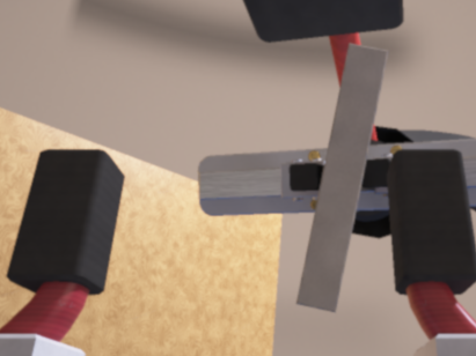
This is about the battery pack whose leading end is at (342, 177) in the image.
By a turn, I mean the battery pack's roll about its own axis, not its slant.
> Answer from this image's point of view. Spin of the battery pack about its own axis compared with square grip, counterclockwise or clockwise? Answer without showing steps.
clockwise

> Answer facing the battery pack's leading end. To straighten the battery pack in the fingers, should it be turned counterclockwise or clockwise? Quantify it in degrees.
counterclockwise, 14 degrees

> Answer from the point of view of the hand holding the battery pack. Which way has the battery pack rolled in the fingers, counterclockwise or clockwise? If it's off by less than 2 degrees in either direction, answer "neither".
counterclockwise

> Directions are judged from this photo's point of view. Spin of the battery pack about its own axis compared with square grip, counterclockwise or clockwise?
clockwise
